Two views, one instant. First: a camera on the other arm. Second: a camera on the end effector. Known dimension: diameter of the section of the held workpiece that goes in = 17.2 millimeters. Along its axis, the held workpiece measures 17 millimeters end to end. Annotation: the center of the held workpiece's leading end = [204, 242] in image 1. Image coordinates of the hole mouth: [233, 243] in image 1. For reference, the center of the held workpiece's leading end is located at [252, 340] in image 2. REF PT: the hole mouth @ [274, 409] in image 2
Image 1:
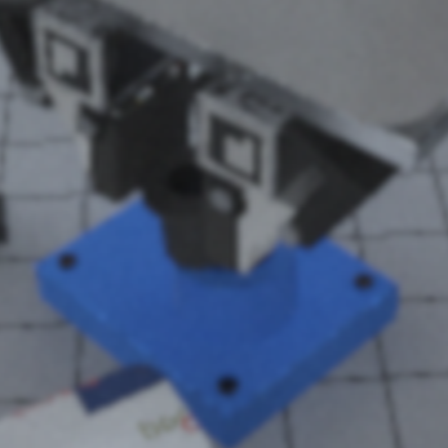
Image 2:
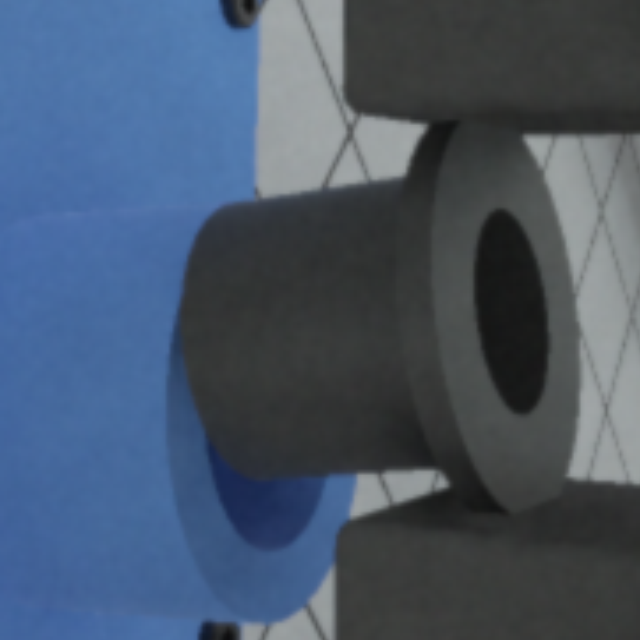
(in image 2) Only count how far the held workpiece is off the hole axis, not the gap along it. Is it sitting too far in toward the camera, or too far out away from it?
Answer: Too far in toward the camera

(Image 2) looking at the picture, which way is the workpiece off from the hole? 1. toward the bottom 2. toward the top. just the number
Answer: 2

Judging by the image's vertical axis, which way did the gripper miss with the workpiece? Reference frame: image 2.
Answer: Up

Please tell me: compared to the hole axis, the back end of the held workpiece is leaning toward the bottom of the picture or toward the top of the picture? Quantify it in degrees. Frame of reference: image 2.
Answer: 4 deg up

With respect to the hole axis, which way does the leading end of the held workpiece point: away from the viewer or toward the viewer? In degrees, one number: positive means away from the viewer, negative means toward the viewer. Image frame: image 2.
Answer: 0
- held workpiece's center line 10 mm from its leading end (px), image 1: [198, 205]
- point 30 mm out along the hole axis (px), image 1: [227, 132]
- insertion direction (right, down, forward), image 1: [0.05, 0.78, 0.63]
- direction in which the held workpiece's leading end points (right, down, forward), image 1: [0.11, 0.80, 0.59]
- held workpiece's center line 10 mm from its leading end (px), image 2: [401, 323]
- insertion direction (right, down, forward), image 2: [-0.86, 0.05, 0.51]
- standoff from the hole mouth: 1 mm
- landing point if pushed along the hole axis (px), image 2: [241, 340]
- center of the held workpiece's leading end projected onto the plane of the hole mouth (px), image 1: [204, 245]

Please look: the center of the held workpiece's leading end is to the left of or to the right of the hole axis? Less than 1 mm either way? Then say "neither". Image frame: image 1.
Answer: left
